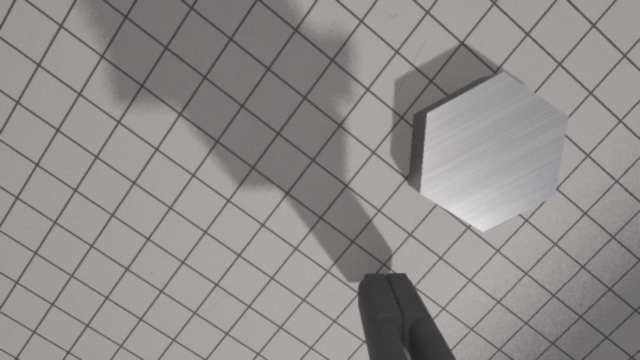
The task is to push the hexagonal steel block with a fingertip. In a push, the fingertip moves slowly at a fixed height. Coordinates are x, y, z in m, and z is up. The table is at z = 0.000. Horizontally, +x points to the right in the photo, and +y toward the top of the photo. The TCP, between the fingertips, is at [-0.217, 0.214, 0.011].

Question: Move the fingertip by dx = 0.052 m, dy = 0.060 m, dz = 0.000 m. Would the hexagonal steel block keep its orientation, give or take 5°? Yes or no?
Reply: No
